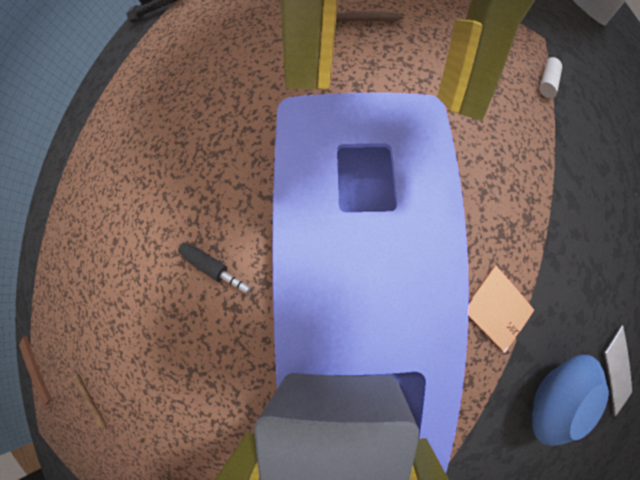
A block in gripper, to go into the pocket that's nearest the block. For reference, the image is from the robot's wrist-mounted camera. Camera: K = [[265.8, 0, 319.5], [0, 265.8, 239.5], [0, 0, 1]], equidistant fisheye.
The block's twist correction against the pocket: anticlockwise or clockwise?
The twist correction is anticlockwise.
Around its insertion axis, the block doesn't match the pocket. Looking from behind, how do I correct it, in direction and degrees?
Counter-clockwise by 2°
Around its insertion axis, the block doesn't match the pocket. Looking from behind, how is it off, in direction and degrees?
Clockwise by 2°
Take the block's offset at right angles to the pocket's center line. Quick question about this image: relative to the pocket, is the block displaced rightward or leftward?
It's displaced leftward.
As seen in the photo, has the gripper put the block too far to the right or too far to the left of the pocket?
It has put it too far to the left.
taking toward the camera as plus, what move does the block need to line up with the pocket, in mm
-2.5 mm
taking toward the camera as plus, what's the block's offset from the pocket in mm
+2.5 mm
